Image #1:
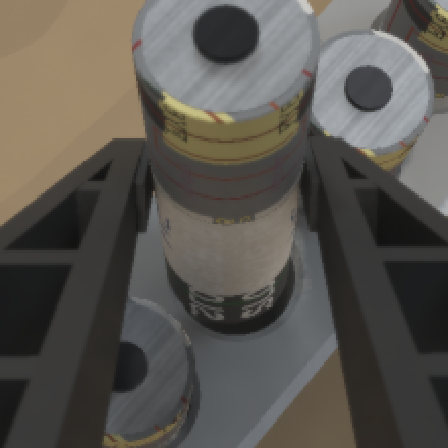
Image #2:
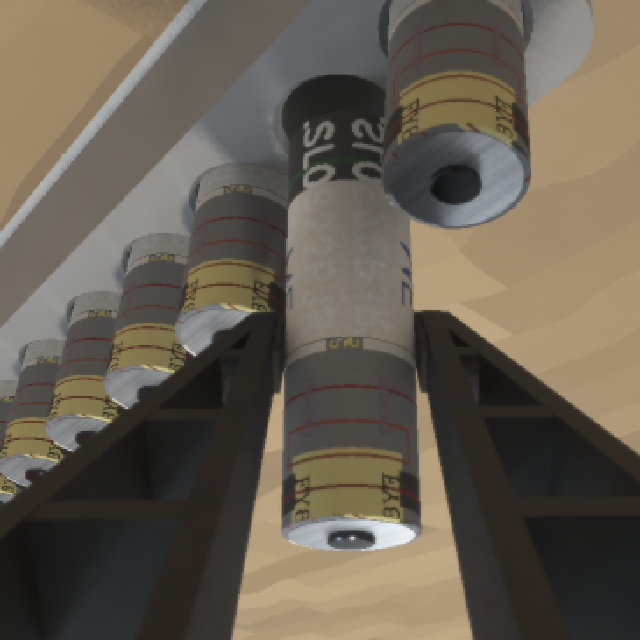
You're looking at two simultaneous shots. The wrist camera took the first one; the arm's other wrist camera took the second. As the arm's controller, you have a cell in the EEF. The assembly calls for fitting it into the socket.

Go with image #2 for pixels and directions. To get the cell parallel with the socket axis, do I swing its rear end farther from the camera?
No
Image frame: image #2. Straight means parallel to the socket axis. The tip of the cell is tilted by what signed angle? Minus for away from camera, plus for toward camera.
+7°
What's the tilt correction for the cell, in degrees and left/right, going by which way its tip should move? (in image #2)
4° right
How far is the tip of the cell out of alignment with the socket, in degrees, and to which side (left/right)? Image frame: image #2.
4 degrees, left
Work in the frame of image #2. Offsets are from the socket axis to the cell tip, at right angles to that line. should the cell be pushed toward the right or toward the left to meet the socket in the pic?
toward the left
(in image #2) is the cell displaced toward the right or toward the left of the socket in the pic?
toward the right
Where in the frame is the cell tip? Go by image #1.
x=227, y=266
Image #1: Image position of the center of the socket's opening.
x=235, y=273
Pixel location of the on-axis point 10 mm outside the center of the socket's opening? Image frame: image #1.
x=239, y=260
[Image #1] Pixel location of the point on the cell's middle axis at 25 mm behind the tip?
x=227, y=205
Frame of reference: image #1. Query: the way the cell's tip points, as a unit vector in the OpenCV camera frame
[0.01, 0.36, 0.93]
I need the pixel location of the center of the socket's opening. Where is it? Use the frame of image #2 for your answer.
x=340, y=128
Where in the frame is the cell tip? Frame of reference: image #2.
x=348, y=149
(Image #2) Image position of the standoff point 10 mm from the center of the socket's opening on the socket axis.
x=337, y=170
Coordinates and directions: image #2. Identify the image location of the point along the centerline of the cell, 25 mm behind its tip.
x=349, y=272
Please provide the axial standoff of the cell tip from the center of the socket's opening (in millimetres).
4.8
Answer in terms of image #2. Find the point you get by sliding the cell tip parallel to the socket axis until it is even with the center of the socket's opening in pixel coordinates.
x=349, y=129
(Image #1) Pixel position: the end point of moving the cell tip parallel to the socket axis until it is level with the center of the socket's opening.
x=226, y=272
